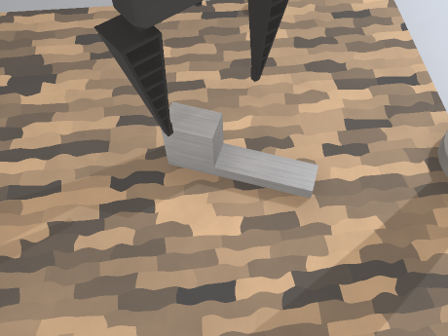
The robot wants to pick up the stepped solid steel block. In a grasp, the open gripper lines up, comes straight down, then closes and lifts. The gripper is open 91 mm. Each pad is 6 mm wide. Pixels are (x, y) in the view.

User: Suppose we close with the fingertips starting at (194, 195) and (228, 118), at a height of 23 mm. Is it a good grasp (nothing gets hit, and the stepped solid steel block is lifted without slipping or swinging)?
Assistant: Yes
